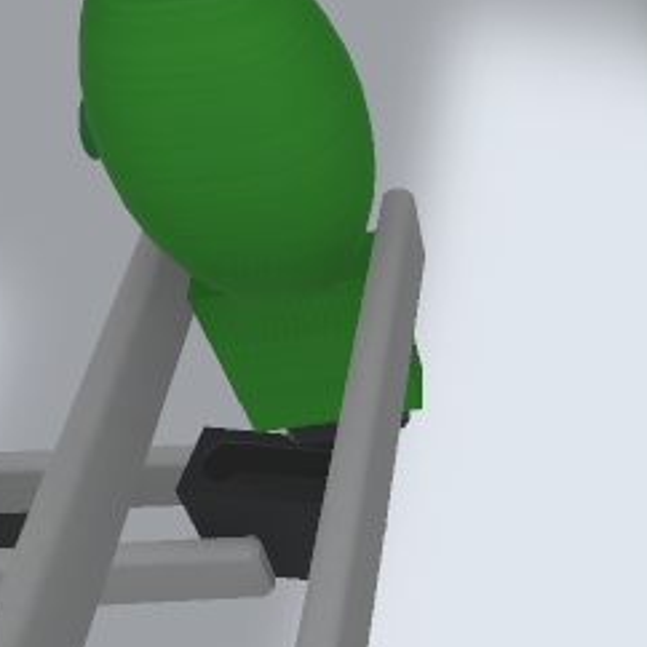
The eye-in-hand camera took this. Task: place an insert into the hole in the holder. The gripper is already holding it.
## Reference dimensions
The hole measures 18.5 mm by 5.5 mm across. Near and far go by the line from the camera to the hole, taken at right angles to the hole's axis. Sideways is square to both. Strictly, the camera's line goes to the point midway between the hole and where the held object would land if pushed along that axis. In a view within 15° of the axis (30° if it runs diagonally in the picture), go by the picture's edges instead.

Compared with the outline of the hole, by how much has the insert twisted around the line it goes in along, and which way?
Anticlockwise, 15°.

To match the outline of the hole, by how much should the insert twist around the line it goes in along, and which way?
Clockwise, 15°.

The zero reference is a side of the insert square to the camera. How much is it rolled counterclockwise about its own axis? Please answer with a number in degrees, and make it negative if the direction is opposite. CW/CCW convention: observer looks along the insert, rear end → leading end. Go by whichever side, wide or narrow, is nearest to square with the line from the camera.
-20

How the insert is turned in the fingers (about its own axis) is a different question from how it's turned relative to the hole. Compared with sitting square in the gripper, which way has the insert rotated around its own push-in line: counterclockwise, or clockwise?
It has rotated counterclockwise, by 6 degrees.

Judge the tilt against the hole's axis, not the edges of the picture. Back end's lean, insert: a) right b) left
b

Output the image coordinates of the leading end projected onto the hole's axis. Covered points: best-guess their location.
(269, 460)

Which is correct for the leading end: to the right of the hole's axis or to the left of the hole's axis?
Right

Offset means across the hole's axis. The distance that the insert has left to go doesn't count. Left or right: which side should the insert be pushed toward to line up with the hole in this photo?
left

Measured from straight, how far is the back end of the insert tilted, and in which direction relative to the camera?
3°, toward the camera

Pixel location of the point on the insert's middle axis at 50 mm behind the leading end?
(267, 205)

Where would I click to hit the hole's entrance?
(270, 465)

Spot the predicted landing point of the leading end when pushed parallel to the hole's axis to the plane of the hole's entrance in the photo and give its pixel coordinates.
(352, 431)

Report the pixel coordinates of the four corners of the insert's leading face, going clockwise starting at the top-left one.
(295, 424), (407, 408), (407, 429), (293, 445)

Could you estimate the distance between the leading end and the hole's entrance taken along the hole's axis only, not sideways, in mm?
1.2 mm

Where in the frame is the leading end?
(351, 427)
